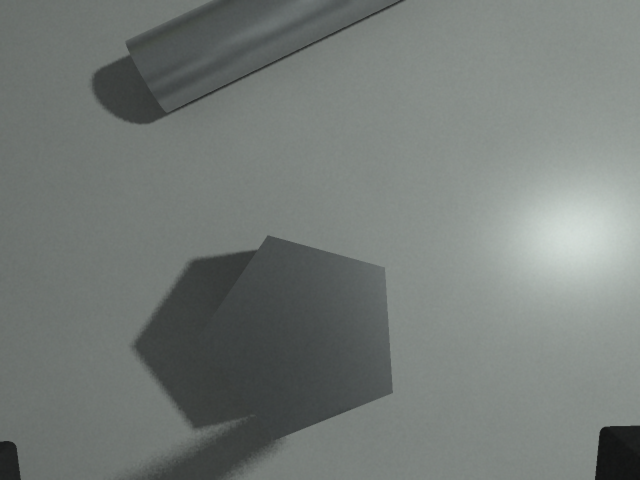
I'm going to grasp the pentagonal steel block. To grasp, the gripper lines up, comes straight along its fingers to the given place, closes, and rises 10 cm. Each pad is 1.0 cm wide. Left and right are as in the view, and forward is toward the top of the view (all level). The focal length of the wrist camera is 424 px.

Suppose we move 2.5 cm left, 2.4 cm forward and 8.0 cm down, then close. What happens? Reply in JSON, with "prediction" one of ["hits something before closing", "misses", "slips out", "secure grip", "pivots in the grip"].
{"prediction": "secure grip"}
